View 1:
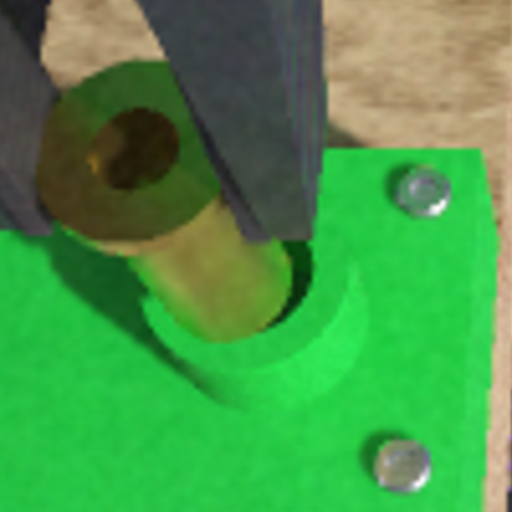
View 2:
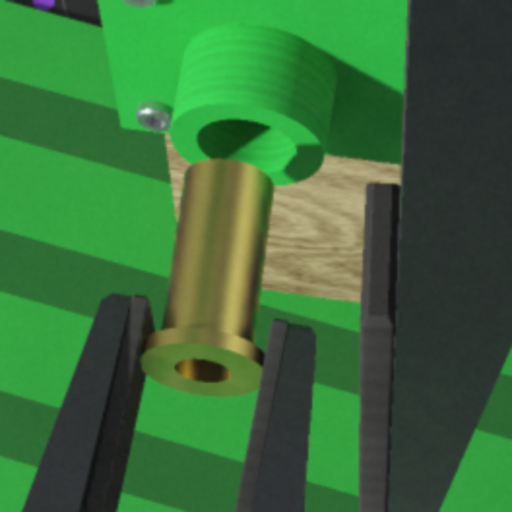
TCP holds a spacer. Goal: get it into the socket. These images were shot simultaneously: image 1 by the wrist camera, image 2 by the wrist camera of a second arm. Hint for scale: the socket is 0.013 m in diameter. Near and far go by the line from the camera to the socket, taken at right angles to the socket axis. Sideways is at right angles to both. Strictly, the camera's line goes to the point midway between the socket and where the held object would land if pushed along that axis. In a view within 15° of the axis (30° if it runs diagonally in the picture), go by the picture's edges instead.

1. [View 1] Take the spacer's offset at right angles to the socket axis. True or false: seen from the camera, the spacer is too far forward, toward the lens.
True

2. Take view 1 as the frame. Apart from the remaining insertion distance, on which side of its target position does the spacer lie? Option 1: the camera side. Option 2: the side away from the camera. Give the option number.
1

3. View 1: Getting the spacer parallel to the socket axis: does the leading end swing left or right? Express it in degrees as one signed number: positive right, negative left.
-2.4
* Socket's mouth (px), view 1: (244, 271)
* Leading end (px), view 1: (228, 282)
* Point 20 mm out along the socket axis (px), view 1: (190, 170)
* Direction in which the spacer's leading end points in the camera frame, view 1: [0.10, 0.37, 0.92]
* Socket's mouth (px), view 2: (246, 146)
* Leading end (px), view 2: (229, 183)
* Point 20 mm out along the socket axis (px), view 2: (222, 288)
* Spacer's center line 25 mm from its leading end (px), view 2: (203, 368)
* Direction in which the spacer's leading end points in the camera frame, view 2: [0.11, -0.95, 0.28]
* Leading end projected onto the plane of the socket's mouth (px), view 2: (239, 126)
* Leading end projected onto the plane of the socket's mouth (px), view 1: (248, 318)
